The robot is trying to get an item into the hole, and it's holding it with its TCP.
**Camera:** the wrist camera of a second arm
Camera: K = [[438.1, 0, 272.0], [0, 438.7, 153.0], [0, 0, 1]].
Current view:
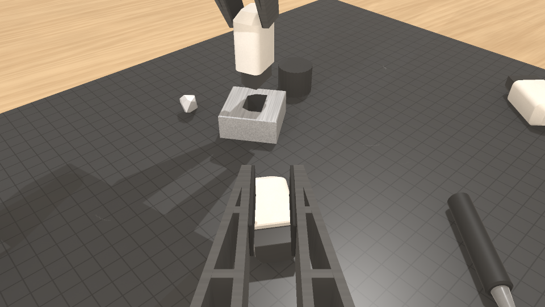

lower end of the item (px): (255, 80)
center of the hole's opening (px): (254, 102)
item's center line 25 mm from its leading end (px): (254, 48)
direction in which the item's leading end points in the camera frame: [0.00, 0.78, 0.62]

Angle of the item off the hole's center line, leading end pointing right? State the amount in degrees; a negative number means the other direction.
0

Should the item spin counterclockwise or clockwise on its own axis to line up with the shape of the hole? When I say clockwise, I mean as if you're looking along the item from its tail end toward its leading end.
counterclockwise

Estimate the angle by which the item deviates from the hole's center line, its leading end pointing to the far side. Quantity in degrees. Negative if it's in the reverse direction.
0

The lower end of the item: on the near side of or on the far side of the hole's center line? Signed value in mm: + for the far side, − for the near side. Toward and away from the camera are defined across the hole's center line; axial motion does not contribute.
4

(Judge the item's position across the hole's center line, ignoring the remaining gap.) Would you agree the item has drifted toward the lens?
No
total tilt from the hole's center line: 0 degrees
